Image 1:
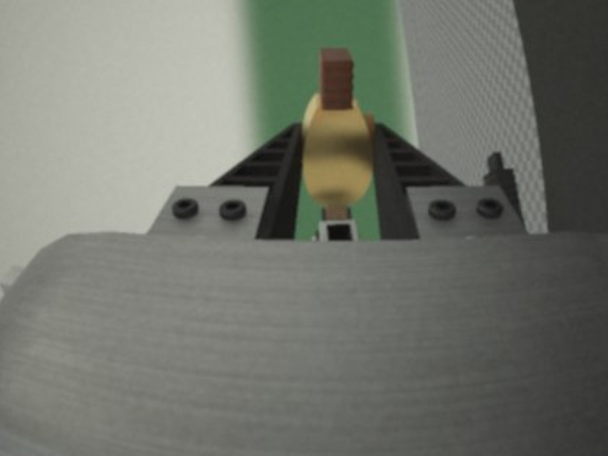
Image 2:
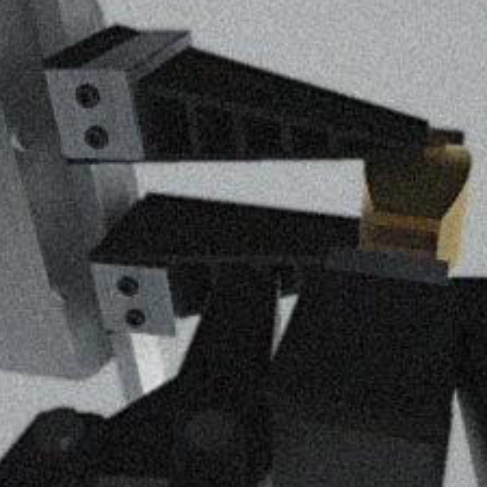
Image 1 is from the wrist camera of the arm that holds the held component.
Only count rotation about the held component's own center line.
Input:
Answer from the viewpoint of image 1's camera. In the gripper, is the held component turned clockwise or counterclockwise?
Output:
Counterclockwise
